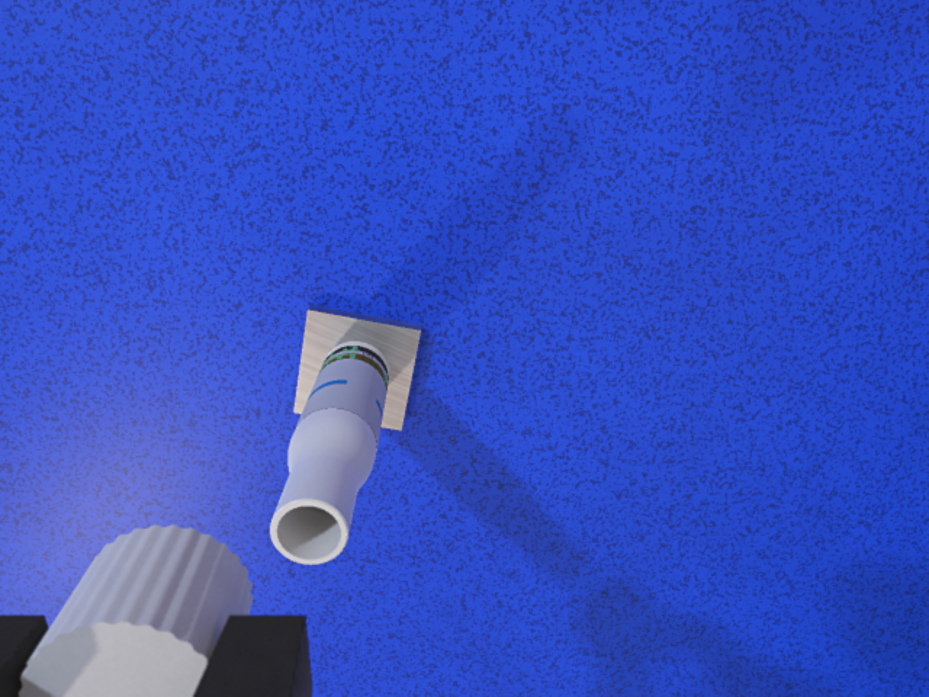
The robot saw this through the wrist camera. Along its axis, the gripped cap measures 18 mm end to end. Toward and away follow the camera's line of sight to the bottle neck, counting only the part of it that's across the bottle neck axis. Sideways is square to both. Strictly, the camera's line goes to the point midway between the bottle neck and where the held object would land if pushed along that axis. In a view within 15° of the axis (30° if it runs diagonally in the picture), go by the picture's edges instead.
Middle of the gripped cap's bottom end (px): (171, 592)

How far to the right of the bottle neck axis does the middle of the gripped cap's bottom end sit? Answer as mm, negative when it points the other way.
-16.9

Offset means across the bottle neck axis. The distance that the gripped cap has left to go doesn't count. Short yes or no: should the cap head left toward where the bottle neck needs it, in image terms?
No
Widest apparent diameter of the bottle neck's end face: 79 px
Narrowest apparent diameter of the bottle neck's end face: 65 px

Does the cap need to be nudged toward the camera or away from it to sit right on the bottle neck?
Away from it

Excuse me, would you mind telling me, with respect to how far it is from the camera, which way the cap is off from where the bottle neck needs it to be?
Too near the camera
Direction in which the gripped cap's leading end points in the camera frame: [-0.10, -0.34, 0.93]
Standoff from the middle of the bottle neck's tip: 33.3 mm
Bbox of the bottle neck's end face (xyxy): [269, 499, 348, 565]
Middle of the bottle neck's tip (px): (309, 533)
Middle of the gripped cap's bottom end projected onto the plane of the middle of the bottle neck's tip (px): (236, 470)

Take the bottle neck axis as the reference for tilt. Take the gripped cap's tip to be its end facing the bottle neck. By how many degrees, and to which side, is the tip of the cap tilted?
3° to the left
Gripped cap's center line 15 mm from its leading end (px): (133, 677)
